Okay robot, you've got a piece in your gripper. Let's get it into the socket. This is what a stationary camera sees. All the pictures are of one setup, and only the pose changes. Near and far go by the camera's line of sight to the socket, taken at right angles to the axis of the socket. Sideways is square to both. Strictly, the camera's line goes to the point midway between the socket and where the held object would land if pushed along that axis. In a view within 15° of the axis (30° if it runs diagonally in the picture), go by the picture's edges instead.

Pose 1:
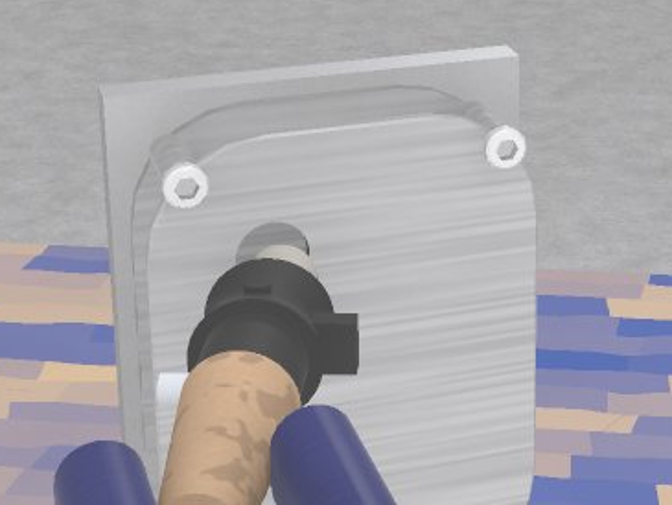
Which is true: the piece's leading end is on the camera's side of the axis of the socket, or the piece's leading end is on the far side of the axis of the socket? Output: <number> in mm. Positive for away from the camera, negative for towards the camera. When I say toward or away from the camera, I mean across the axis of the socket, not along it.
2
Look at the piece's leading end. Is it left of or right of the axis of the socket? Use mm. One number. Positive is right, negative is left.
0
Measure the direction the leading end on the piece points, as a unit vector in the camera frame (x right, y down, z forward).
[-0.01, -0.29, 0.96]
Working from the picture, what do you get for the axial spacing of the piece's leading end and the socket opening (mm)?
3

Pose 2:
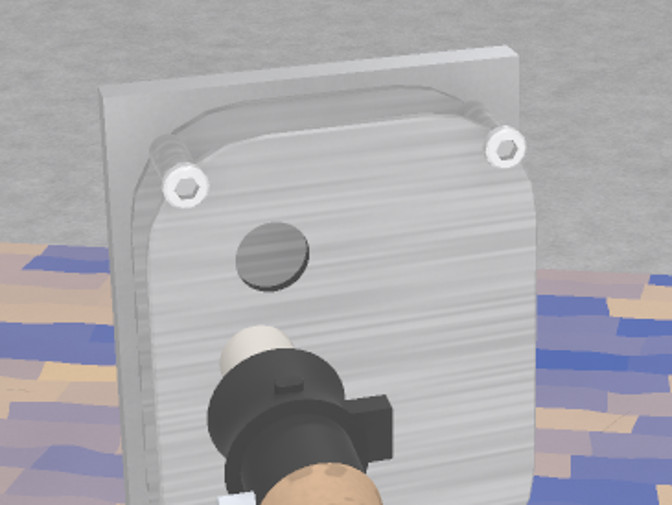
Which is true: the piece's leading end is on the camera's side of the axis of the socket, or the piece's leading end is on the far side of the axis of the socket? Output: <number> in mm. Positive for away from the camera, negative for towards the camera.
1
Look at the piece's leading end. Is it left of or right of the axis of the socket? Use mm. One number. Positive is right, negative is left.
-8
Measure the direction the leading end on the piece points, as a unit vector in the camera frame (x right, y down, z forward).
[-0.33, -0.33, 0.89]
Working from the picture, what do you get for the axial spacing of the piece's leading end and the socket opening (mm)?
20

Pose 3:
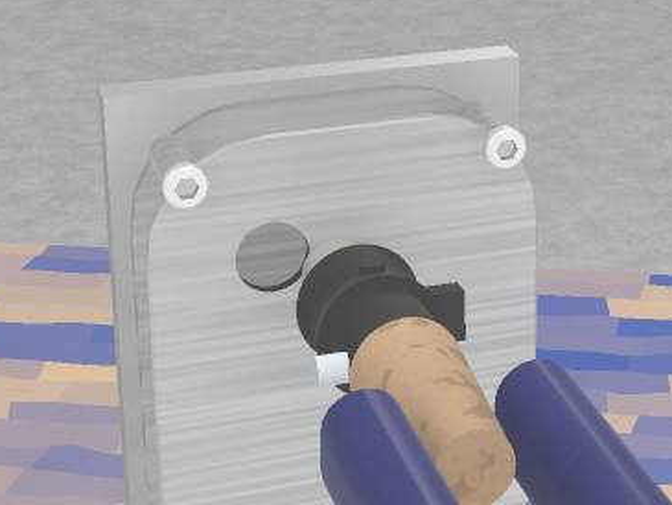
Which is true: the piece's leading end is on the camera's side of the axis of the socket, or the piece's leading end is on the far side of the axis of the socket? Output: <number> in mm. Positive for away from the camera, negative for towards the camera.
7
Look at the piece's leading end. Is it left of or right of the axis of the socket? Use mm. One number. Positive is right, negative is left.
6
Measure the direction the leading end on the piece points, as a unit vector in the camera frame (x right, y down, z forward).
[-0.34, -0.22, 0.91]
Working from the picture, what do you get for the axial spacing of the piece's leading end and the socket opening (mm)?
0

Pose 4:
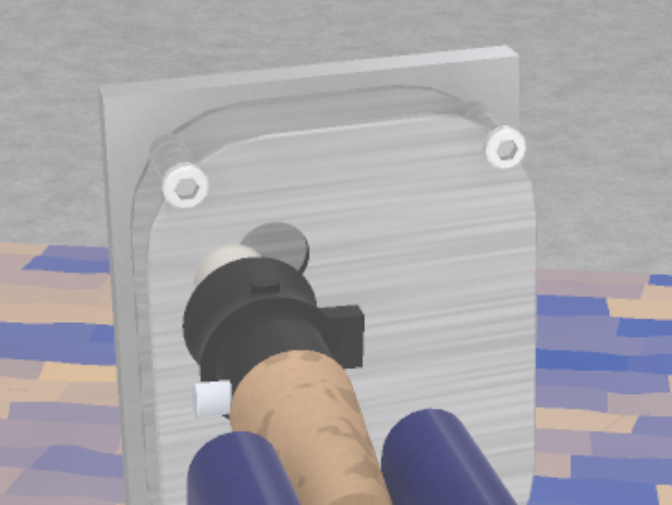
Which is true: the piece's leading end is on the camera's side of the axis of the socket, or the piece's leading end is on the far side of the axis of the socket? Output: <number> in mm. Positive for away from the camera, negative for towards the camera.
-6
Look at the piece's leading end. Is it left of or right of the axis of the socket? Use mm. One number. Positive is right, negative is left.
-6
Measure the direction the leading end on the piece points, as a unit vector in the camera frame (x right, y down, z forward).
[-0.35, -0.29, 0.89]
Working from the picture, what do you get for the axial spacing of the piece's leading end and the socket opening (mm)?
11

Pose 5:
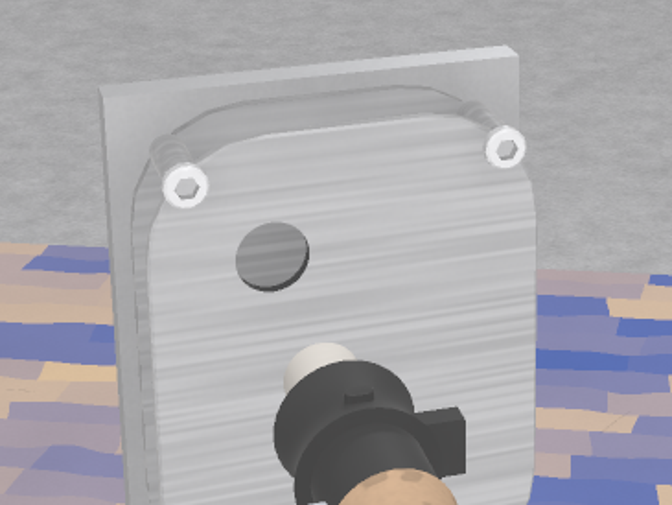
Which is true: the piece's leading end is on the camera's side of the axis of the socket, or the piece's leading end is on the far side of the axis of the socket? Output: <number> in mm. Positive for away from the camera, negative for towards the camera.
3
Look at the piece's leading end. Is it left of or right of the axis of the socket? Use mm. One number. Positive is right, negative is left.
-2
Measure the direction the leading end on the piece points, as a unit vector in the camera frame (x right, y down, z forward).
[-0.33, -0.27, 0.91]
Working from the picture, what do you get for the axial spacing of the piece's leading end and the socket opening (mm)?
30

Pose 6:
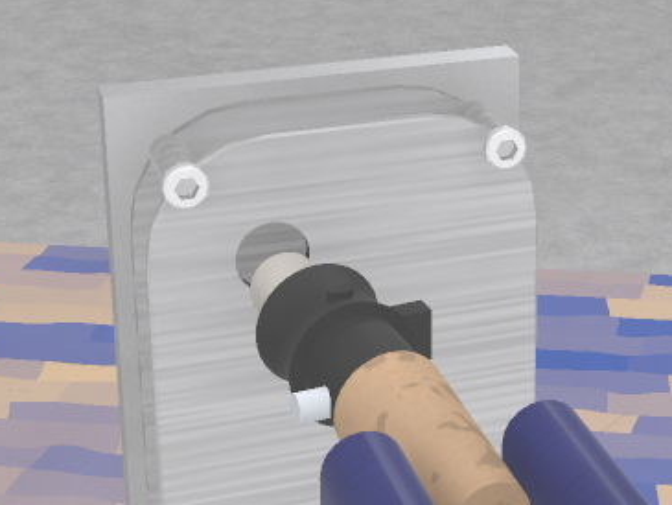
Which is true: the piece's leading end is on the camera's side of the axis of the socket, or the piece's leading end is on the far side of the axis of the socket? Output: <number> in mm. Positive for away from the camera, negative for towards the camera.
1
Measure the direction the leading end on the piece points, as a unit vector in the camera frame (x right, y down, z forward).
[-0.47, -0.28, 0.84]
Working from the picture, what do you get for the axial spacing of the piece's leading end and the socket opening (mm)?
6

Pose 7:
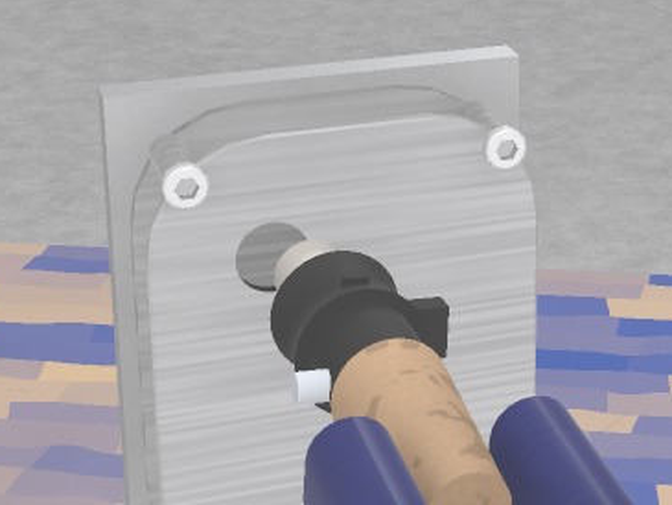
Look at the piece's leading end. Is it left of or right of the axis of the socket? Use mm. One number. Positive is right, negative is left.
3
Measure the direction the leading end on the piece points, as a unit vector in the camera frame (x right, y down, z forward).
[-0.38, -0.27, 0.88]
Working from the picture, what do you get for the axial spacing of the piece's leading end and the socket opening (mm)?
9

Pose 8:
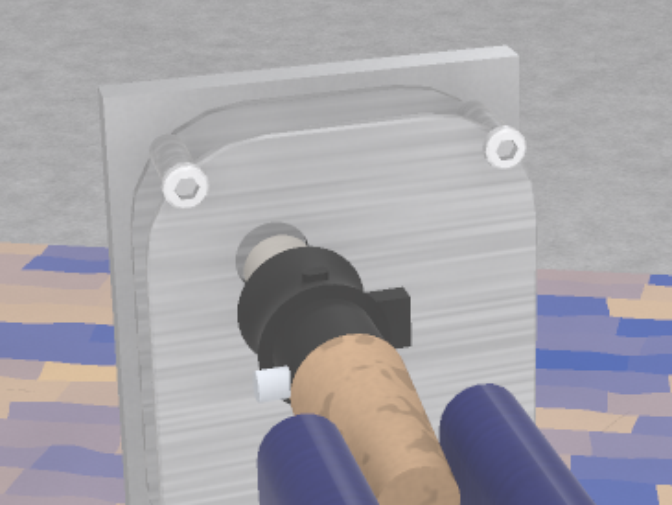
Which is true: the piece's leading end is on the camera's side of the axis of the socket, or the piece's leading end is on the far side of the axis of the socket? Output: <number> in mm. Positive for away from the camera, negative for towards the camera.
0
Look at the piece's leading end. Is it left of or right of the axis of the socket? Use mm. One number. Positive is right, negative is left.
0
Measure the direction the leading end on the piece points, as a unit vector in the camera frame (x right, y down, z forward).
[-0.36, -0.28, 0.89]
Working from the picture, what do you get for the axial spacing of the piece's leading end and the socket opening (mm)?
3
